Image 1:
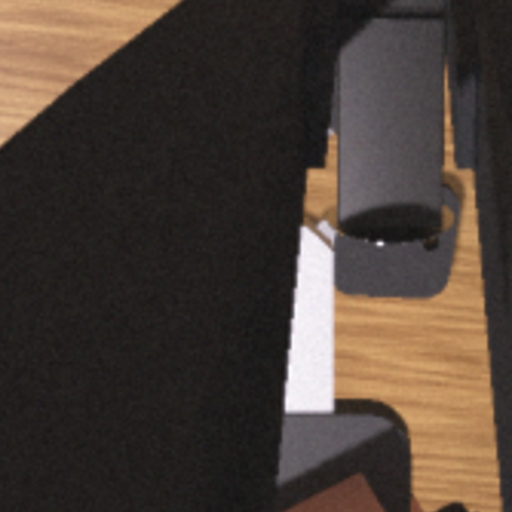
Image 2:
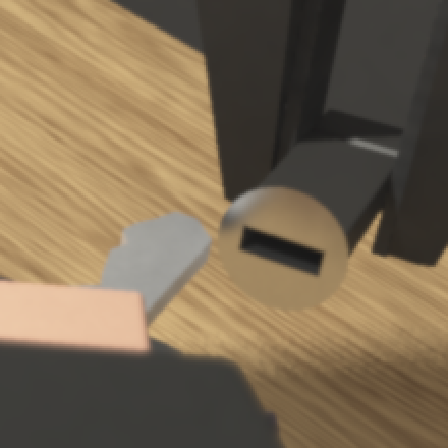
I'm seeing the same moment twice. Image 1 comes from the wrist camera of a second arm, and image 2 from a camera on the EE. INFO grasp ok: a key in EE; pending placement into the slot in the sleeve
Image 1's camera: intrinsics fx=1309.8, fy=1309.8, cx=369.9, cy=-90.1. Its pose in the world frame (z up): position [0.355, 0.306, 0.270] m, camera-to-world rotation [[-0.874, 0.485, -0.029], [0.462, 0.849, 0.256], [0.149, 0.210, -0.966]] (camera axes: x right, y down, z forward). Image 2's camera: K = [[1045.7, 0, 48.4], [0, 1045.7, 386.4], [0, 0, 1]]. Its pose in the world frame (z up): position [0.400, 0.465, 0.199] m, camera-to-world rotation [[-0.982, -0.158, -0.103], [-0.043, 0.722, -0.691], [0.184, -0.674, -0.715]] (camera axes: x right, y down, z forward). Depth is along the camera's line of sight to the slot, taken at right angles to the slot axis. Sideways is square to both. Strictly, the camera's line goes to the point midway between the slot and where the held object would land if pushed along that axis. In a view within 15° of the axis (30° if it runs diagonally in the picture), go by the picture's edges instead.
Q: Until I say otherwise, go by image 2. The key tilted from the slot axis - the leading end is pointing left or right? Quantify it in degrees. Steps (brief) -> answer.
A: Leading end at (184, 225)
10 mm back along its center line: (145, 265)
If it were straight, that would be at (145, 265)
The difference has a component of 0.0 px right
At about 9.55 px/mm, that's 0.0 / 9.55 = 0.0 mm
Its tail end leans asin(0.0 / 10) = 0° that way
Final answer: 0 degrees

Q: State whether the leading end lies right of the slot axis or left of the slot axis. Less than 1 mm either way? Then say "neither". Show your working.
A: Leading end at (184, 225), slot at (281, 250)
Gap along the axis ≈ 0.9 mm
Pushed straight in, it lands at (187, 221)
Its miss has a component of 89.0 px left
Scale that way ≈ 9.11 px/mm
Offset = 89.0 / 9.11 = 9.8 mm
Final answer: left
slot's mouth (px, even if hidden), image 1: (390, 216)
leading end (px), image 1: (294, 221)
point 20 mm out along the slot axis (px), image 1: (389, 378)
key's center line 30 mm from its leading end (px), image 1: (296, 460)
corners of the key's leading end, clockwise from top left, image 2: (176, 211), (197, 219), (193, 239), (172, 231)
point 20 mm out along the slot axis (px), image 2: (208, 342)
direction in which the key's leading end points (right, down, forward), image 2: [0.50, -0.53, 0.69]
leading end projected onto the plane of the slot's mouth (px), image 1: (294, 214)

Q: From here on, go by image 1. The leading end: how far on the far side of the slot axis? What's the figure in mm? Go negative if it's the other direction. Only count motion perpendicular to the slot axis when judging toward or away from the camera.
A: 0.7

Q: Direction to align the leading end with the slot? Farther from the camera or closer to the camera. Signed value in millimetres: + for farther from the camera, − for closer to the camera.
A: -0.7
